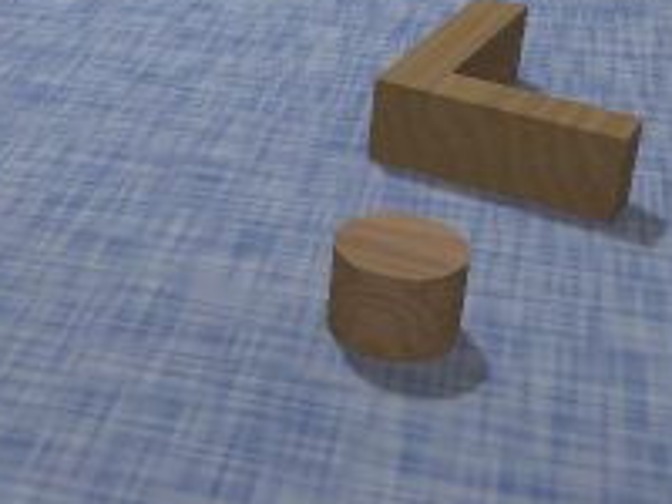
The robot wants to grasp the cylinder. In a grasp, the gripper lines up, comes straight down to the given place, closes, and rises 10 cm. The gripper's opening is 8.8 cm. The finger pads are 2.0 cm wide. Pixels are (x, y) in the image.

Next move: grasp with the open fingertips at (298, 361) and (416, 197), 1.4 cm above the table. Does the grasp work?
Yes
